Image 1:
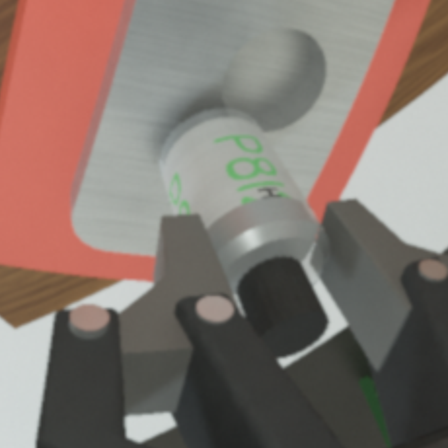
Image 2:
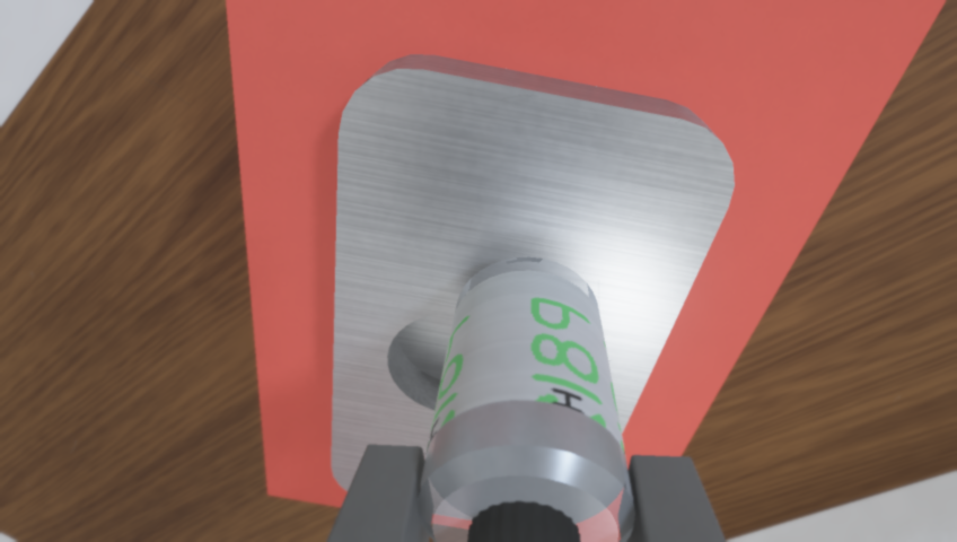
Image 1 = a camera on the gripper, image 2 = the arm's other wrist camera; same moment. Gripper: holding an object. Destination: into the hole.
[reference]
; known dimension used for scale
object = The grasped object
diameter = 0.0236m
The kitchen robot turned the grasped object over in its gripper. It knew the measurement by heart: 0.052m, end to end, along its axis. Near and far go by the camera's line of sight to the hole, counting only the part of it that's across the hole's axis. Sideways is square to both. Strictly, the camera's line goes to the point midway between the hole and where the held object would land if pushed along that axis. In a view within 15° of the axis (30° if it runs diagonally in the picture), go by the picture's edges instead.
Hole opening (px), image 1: [276, 82]
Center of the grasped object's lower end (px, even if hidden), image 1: [210, 150]
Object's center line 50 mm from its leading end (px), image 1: [290, 328]
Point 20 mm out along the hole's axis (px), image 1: [314, 130]
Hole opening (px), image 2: [453, 367]
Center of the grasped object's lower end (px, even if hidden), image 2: [526, 311]
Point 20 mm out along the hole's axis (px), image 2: [438, 455]
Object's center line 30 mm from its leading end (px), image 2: [524, 459]
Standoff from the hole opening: 2.2 mm
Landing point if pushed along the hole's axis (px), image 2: [526, 303]
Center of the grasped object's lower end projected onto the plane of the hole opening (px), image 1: [207, 144]

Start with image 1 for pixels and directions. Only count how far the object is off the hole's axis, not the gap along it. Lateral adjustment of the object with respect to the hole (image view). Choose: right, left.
Right

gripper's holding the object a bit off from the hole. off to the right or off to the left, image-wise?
to the left

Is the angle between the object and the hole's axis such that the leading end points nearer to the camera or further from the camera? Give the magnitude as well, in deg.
0°

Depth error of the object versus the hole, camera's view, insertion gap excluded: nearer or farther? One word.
farther

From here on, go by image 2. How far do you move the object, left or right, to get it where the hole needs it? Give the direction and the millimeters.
12.0 mm left
